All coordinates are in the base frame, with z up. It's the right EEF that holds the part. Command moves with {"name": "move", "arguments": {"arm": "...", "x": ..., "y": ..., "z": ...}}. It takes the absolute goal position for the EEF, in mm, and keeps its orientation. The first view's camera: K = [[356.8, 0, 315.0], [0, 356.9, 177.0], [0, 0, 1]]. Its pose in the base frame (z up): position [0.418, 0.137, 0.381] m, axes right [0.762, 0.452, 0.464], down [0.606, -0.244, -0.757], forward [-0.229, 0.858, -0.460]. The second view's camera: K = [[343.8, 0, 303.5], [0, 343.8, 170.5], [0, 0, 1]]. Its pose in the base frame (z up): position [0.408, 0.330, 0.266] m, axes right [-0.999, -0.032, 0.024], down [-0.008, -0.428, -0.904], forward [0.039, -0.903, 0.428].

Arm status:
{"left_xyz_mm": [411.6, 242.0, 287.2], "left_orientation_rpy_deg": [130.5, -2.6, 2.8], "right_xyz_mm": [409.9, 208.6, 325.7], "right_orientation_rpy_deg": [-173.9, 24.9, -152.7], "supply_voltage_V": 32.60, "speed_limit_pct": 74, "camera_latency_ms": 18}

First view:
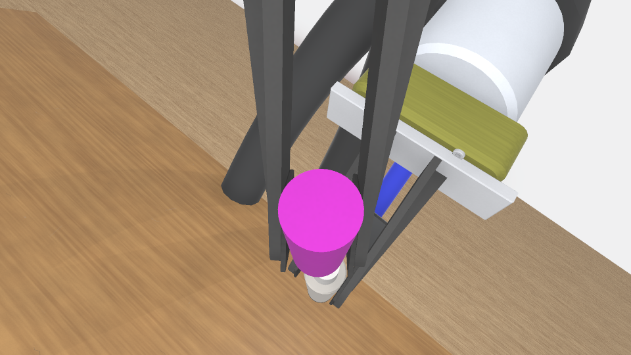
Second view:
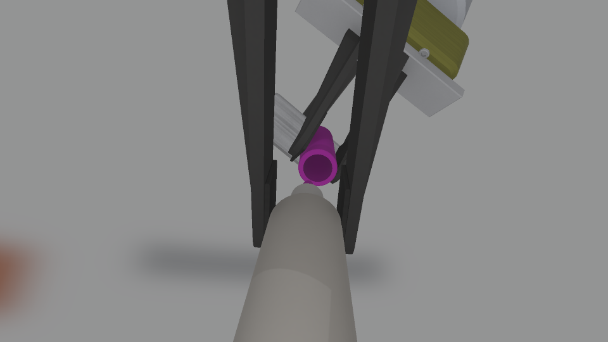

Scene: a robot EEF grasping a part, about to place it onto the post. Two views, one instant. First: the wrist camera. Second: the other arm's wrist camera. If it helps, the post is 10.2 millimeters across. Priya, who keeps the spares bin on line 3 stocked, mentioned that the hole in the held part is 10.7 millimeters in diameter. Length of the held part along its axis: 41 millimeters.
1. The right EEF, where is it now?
[409.9, 208.6, 325.7]
